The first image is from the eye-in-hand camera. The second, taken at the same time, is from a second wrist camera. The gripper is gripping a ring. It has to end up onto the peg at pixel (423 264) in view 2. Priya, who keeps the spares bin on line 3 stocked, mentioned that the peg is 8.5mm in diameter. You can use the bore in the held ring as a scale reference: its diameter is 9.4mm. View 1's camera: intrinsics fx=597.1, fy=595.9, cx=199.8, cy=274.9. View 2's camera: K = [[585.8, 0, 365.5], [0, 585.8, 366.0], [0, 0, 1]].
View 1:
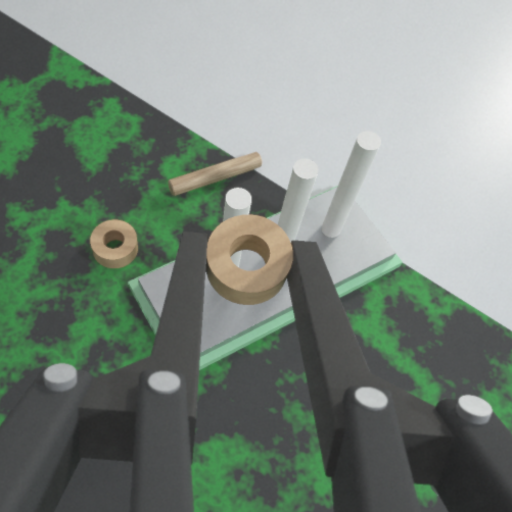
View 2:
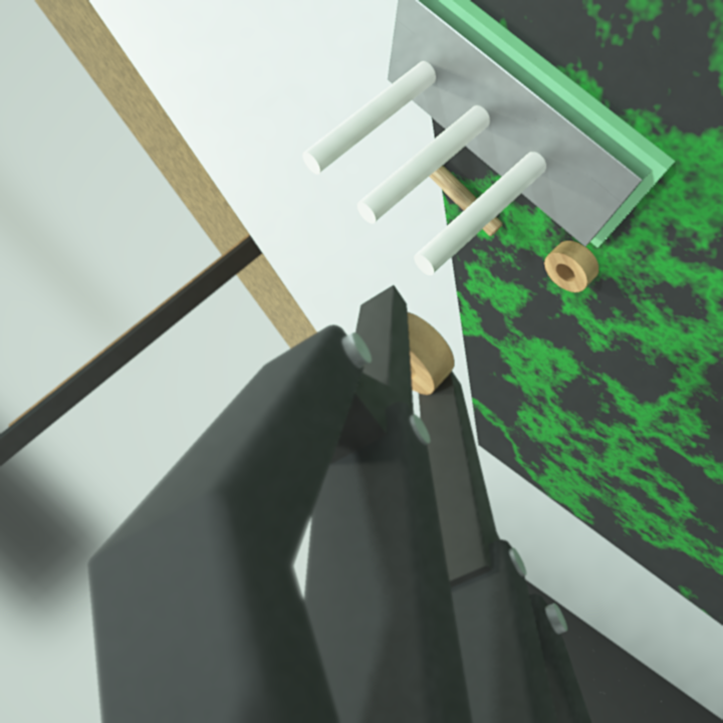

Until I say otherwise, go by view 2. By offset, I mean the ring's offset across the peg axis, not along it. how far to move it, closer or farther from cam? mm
farther, 41 mm

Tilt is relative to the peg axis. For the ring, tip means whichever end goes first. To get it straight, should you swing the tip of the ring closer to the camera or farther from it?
closer

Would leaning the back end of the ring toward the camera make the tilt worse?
Yes

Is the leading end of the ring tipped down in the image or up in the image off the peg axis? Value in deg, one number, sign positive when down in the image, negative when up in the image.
-2
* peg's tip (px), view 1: (238, 198)
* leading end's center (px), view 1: (246, 267)
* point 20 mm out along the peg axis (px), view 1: (244, 160)
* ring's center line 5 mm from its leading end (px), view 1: (248, 258)
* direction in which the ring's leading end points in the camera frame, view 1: [-0.02, 0.40, 0.92]
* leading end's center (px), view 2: (423, 341)
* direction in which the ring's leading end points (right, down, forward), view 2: [0.66, -0.67, 0.32]
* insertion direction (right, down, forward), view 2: [0.70, -0.66, 0.27]
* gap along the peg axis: 34 mm
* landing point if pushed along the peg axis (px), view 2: (512, 255)
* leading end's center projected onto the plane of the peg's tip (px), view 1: (234, 322)
